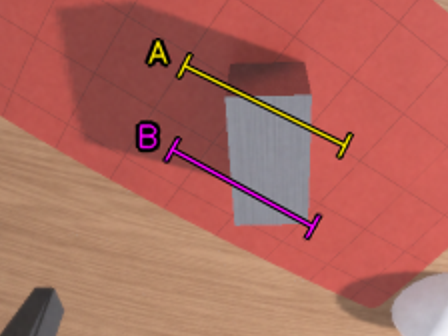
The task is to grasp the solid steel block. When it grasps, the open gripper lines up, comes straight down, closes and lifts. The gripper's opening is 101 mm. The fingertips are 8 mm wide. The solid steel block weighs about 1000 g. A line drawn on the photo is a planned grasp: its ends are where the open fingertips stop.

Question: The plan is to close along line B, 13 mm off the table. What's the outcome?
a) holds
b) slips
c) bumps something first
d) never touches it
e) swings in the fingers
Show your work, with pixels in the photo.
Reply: Open fingertips: [172, 149] and [312, 226]
Way in: clear.
The fingers overlap it by 28 mm from their tips.
They meet a corner or a slope.
That's too steep for friction to hold.
Answer: b
